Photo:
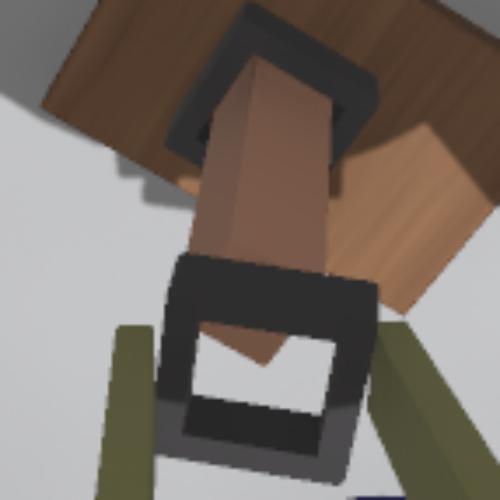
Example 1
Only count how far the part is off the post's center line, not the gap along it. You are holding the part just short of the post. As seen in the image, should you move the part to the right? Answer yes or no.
No
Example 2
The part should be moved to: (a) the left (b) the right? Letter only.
a
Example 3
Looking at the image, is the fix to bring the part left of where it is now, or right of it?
The fix is to bring it left.
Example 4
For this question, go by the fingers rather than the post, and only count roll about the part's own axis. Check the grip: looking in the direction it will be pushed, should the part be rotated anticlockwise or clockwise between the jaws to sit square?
It should be rotated anticlockwise between the jaws.
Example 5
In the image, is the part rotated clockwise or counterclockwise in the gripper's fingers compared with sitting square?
clockwise
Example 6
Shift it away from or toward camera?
Toward
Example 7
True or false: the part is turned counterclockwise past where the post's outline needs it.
True
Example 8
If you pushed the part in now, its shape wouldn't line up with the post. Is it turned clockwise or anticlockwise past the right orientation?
It's turned anticlockwise past it.
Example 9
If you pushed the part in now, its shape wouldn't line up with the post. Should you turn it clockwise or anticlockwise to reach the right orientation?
Turn it clockwise.
